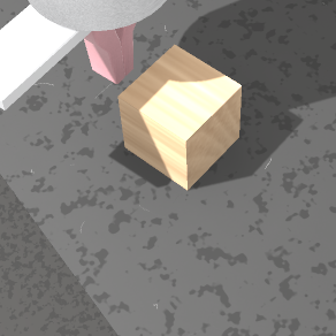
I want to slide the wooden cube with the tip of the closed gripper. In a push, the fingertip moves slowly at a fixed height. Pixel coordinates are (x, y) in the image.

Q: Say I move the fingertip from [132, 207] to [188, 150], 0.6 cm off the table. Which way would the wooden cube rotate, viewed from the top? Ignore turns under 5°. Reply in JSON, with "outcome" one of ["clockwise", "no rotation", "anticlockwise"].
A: {"outcome": "anticlockwise"}
